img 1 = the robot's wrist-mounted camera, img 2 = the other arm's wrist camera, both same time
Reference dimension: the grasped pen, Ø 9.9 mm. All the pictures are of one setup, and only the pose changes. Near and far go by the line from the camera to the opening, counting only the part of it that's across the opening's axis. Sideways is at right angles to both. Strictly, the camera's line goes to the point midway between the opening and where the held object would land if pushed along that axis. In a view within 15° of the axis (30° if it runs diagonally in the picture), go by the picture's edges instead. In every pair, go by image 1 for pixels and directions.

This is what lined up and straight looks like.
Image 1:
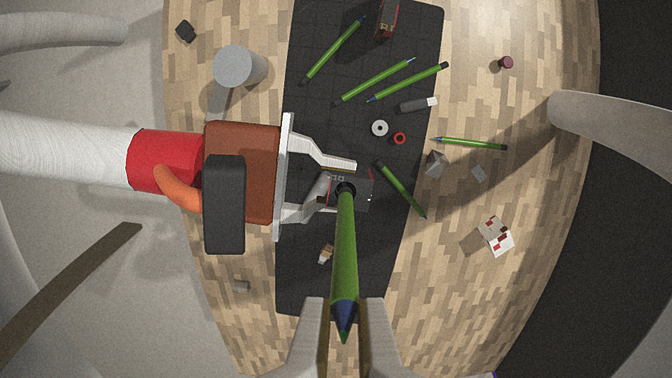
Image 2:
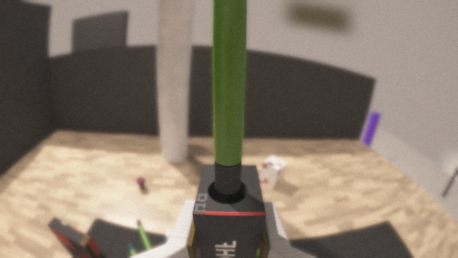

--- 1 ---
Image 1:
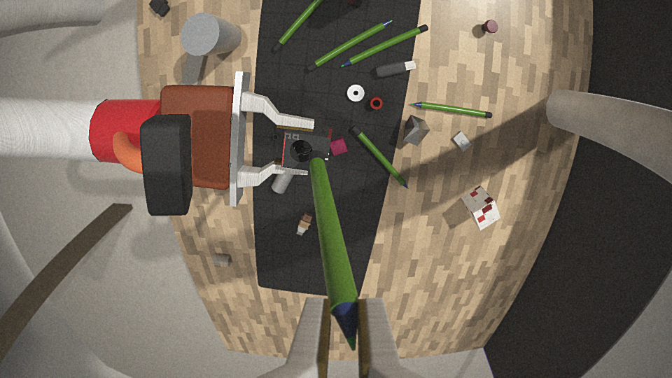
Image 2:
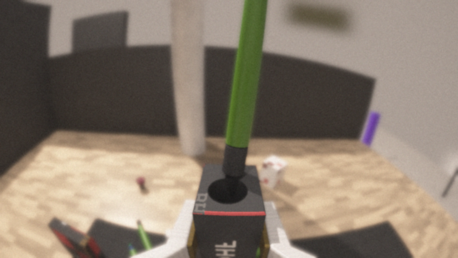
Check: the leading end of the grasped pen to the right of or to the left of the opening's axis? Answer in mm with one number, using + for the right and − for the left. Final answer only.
10.6

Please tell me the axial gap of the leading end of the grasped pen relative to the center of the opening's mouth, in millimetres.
0.9 mm

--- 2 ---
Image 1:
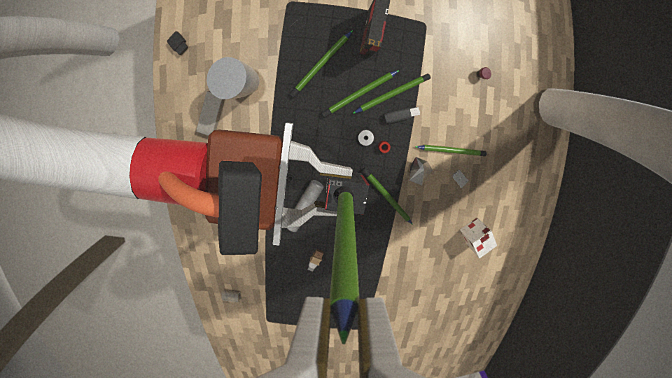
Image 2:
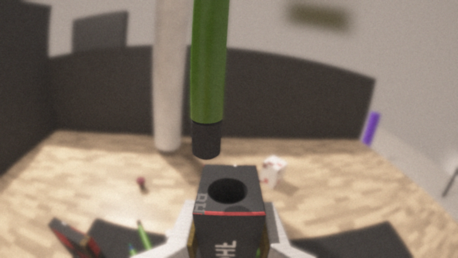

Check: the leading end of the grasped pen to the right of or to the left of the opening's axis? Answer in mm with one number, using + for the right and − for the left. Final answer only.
2.4

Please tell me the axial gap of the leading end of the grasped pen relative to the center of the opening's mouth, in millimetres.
17.1 mm

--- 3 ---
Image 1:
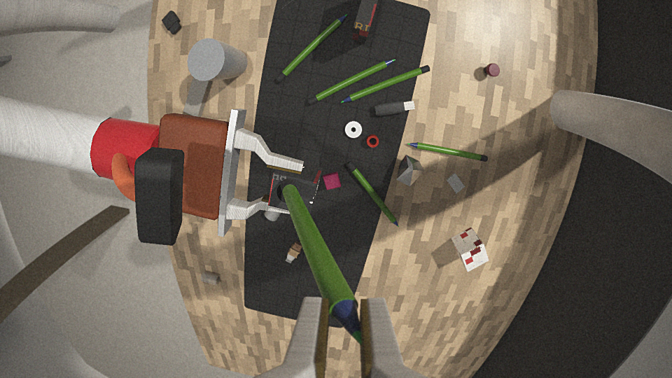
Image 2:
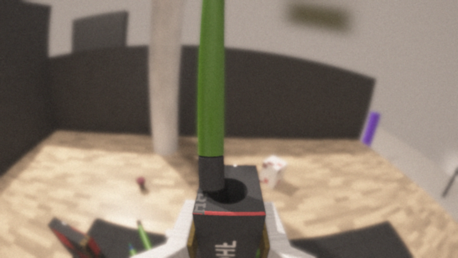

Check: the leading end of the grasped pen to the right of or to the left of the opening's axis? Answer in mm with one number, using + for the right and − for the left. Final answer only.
0.4

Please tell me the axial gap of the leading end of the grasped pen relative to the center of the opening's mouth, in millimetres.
1.5 mm

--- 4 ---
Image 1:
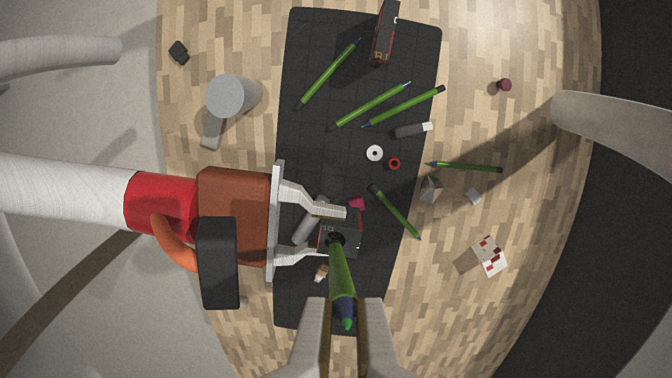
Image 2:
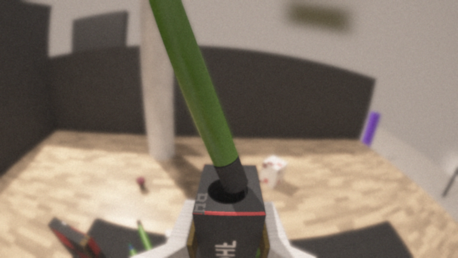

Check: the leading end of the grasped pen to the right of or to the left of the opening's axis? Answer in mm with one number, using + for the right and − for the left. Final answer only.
0.4

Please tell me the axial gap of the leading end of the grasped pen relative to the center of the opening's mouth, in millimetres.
1.5 mm
